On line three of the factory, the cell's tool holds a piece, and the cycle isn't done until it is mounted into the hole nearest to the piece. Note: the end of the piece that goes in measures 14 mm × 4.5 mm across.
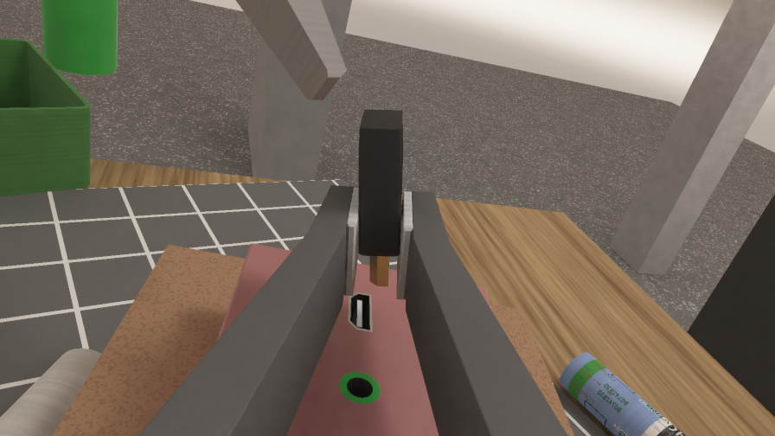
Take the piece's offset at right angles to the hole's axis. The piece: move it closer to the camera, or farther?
Farther
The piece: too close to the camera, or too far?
Too close
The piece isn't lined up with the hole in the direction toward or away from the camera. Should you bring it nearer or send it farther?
Farther
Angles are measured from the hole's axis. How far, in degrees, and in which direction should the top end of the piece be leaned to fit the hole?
13° to the right
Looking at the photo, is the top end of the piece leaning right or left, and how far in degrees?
Left, 13°
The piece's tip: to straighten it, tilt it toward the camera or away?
Away, by 2°.
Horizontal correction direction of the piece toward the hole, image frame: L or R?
L
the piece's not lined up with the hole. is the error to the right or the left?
to the right
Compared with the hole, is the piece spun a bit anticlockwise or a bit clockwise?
clockwise
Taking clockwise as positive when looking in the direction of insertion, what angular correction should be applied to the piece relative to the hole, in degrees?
-4°
